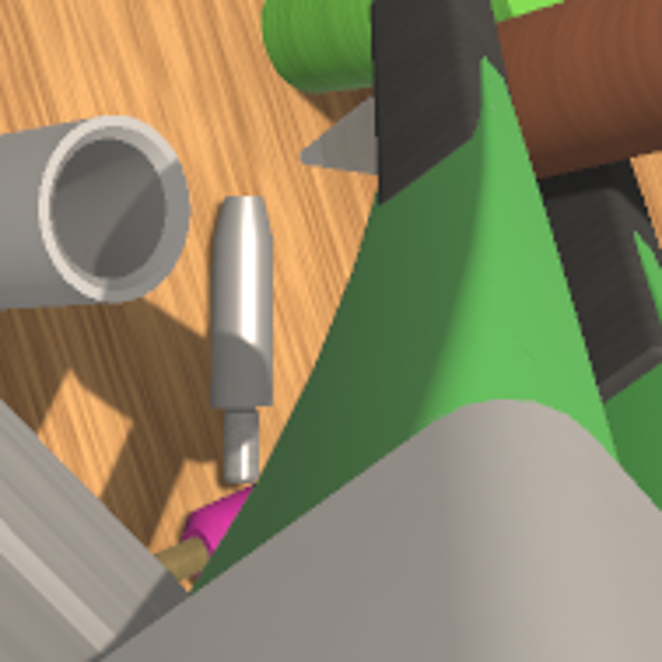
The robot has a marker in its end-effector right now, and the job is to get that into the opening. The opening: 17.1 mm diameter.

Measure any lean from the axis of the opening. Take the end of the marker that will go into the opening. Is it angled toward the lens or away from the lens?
Away from the lens

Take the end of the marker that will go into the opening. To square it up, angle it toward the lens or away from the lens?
Toward the lens

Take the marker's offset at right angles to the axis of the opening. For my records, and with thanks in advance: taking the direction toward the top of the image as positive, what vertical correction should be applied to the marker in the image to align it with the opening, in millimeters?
-2.9 mm

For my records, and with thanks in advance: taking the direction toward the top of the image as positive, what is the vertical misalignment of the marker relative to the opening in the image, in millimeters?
+2.9 mm

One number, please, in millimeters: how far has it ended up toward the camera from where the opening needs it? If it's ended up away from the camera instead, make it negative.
-3.4 mm

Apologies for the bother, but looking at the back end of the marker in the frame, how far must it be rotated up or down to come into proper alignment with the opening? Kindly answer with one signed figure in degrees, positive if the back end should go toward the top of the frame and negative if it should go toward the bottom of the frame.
-4°

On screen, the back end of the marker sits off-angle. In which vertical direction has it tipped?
Up

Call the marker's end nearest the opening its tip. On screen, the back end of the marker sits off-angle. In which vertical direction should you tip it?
Down
